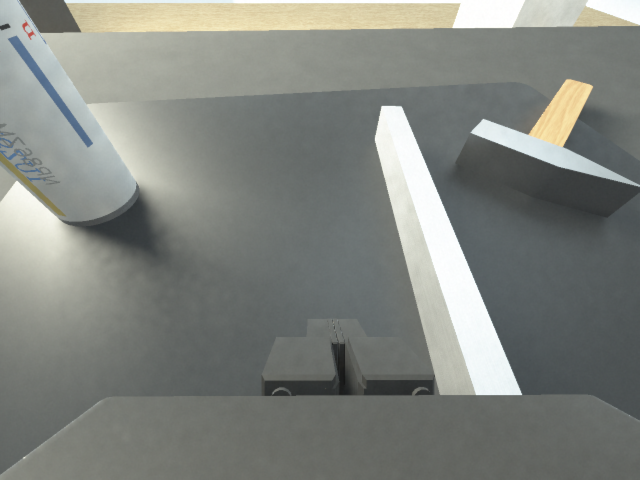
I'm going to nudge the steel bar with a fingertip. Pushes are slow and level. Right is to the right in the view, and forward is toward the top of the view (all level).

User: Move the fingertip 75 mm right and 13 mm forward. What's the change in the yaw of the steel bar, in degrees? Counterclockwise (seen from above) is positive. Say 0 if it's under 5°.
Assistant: 20

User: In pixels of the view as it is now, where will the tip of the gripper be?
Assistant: (475, 317)

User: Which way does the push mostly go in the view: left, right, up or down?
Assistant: right
